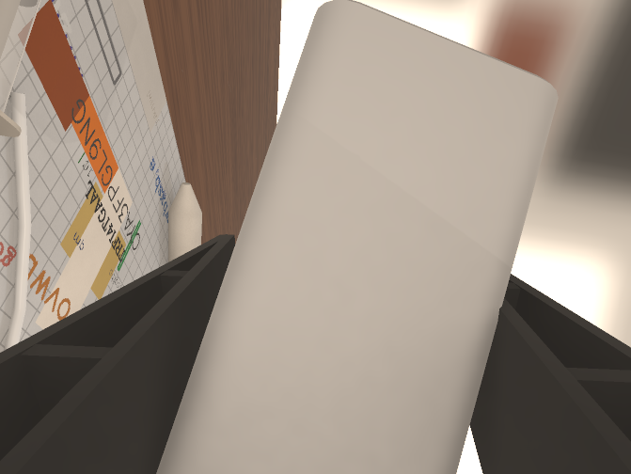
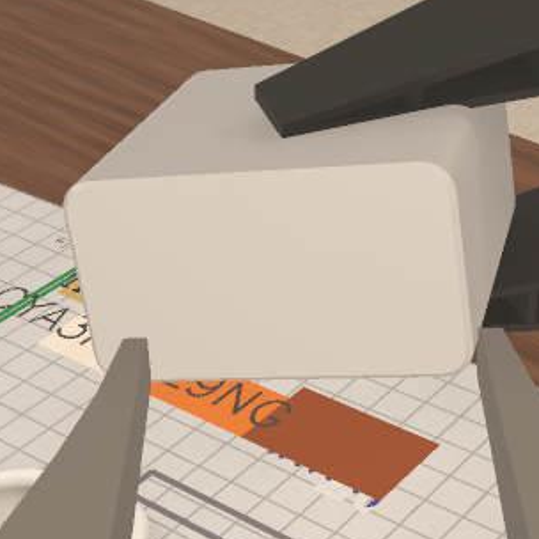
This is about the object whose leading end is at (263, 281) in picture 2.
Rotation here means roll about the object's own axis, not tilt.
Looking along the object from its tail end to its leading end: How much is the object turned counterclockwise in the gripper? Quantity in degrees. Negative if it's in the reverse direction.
-10
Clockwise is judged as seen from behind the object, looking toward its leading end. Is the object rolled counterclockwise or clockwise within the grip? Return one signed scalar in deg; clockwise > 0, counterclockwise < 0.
10
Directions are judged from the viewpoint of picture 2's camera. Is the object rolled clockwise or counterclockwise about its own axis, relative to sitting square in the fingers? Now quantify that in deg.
counterclockwise, 10°
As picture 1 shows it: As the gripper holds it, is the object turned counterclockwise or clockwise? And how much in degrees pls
clockwise, 10°
